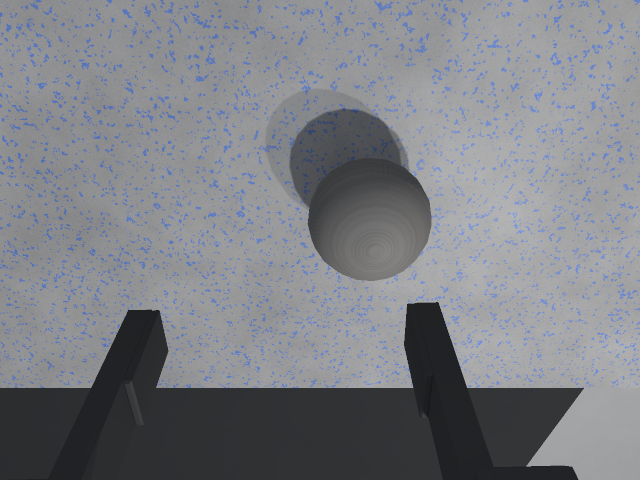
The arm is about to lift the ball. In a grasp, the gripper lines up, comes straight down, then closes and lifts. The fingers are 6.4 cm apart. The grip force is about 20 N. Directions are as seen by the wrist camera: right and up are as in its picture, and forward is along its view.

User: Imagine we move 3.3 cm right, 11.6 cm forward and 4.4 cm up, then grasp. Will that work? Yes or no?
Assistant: Yes

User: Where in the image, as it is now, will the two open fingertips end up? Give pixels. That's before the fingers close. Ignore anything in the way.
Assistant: (303, 198) and (435, 195)

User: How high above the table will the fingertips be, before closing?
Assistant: 3.6 cm
